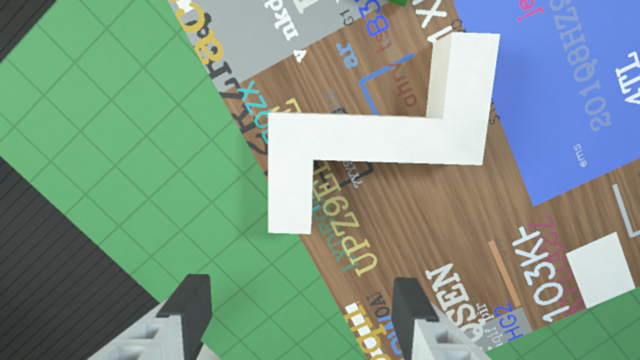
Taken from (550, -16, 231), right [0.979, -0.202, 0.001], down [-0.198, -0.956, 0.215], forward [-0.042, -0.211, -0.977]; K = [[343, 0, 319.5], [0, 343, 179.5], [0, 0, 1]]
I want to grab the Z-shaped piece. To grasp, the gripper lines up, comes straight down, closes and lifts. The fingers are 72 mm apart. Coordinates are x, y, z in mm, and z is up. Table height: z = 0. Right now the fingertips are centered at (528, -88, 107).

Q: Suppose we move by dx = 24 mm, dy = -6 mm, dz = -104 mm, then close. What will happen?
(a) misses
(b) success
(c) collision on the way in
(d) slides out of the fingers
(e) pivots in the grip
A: c

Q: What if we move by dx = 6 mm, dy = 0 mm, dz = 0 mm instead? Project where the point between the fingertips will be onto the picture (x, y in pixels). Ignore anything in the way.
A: (317, 295)

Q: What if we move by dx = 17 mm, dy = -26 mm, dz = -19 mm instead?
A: (351, 319)
